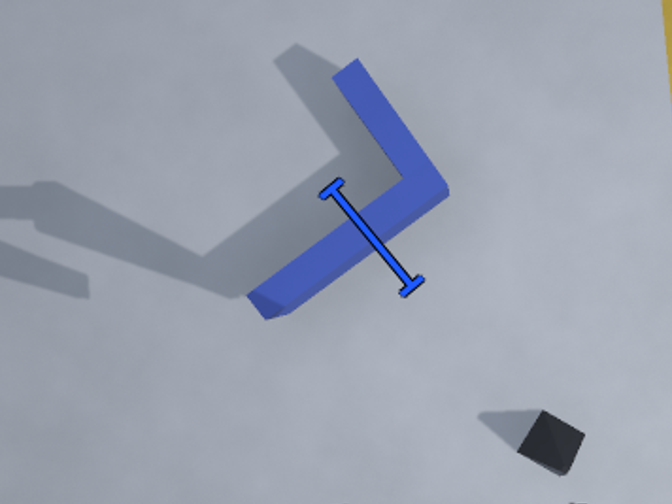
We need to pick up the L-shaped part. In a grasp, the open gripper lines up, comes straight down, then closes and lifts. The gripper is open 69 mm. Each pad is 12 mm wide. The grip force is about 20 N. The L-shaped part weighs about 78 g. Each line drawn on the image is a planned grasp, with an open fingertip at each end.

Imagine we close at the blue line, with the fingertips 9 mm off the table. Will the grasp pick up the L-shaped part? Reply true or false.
true
